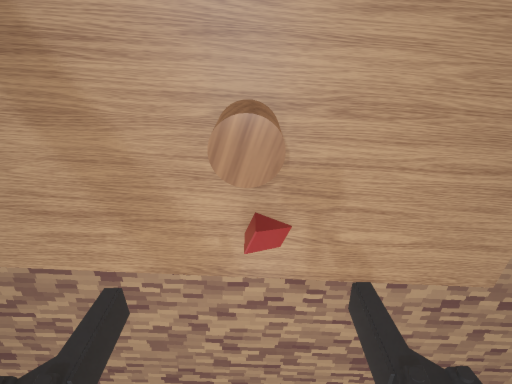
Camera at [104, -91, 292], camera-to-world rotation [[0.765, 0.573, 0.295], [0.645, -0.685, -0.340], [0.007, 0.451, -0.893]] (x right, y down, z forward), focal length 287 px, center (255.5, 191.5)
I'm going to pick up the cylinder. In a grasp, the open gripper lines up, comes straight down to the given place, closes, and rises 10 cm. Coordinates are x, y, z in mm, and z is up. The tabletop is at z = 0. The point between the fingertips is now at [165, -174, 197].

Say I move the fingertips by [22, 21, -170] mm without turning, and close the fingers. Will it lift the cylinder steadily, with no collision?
No.
